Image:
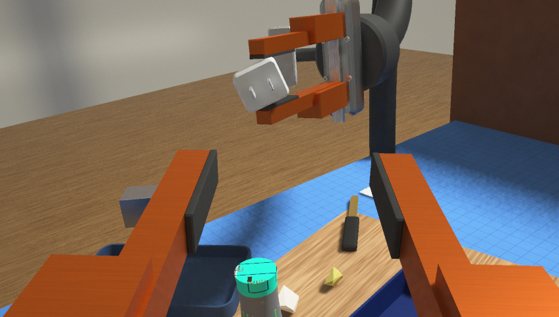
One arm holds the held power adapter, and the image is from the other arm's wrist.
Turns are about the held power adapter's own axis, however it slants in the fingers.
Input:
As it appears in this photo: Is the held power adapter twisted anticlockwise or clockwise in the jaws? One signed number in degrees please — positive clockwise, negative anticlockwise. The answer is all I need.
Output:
-20
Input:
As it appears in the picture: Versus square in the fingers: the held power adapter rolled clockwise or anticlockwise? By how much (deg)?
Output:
anticlockwise, 20°
